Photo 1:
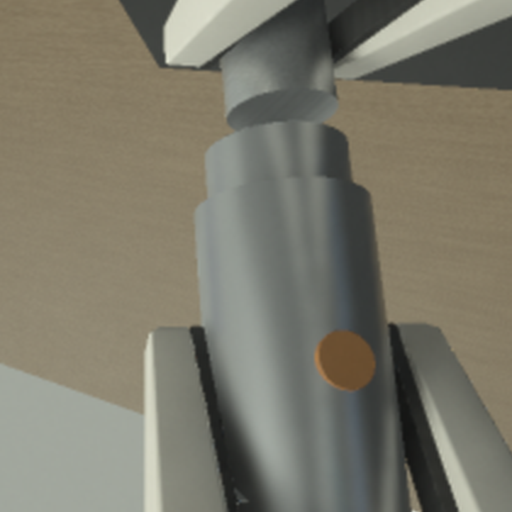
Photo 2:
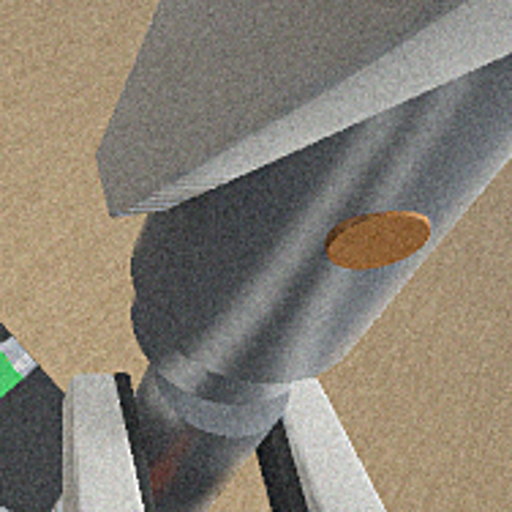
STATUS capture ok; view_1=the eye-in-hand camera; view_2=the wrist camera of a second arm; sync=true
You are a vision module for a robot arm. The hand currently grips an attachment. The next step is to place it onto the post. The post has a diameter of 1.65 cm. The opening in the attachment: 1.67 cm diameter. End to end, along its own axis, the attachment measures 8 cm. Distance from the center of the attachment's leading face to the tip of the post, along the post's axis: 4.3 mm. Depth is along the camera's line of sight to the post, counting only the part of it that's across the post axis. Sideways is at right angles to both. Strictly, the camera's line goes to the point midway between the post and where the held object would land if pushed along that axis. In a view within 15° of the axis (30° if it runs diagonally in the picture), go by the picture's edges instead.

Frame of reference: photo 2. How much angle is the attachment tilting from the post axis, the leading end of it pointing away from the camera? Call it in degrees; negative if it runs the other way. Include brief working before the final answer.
Leading end at (220, 325)
30 mm back along its center line: (315, 166)
If it were straight, that would be at (310, 166)
The difference has a component of 2.1 px farther from the camera
At about 7.76 px/mm, that's 2.1 / 7.76 = 0.3 mm
Its rear end leans asin(0.3 / 30) = 1° that way, so its leading end points closer to the camera
Answer: -1
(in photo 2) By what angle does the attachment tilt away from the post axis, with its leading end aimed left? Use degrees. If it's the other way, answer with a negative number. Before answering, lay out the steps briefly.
Leading end at (220, 325)
30 mm back along its center line: (315, 166)
If it were straight, that would be at (310, 166)
The difference has a component of 3.6 px right
At about 10.84 px/mm, that's 3.6 / 10.84 = 0.3 mm
Its rear end leans asin(0.3 / 30) = 1° that way, so its leading end points left
Answer: 1
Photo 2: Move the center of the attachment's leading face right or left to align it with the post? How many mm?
Right, 3.0 mm
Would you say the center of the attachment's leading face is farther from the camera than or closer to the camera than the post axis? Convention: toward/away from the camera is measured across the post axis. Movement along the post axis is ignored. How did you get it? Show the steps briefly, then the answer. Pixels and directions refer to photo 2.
Photo 2: leading end at (220, 325), post at (221, 374)
Photo 1: leading end at (274, 150), post at (281, 113)
Let g be the gap along the axis, d the offset away from photo 2's camera, and s the offset to the right in photo 2
s ≈ -3.0 mm
In photo 2 it looks 5.0 mm out along the axis: 0.55 g + 0.83 d + 0.02 s = 5.0
In photo 1 it looks 5.6 mm out along the axis: 0.91 g + 0.17 d - 0.38 s = 5.6
Solving: g = 4.3 mm, d = 3.3 mm
Answer: Farther
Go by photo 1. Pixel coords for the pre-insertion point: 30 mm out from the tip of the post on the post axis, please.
(303, 301)
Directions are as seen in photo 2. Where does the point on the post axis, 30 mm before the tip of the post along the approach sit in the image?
(311, 229)
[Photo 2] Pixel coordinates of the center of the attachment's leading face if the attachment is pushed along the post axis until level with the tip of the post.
(210, 343)
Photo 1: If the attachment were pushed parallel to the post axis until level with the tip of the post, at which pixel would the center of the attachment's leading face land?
(271, 125)
